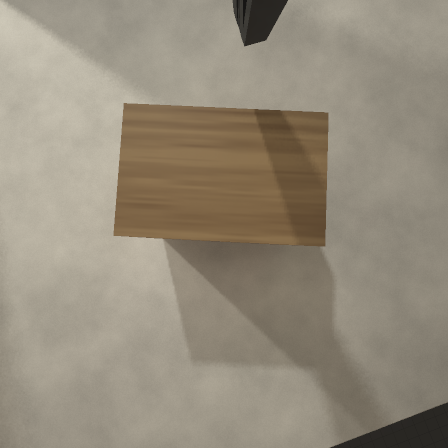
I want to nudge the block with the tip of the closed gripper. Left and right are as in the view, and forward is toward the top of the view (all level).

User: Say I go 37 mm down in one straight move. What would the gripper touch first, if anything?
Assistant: Nothing
